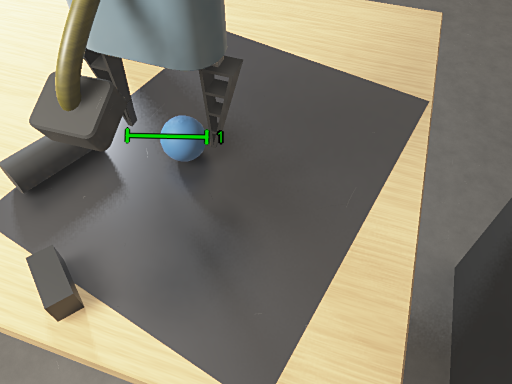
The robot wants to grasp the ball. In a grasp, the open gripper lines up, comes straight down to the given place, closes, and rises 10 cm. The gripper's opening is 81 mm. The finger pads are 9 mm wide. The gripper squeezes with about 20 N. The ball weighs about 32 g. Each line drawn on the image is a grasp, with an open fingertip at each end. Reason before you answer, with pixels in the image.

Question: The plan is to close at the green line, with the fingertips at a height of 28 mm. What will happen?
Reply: Open fingertips: [127, 135] and [206, 137]
Way in: clear.
The fingers overlap it by 19 mm from their tips.
Width at the pads: 45 mm
Once gripped, the pads press on it about 10° from head-on.
Weight: about 32 g
Center of mass: [183, 138], 2 mm horizontally from the middle of where it's gripped
The pads can hold that.
Answer: It's held firmly, and lifts cleanly.
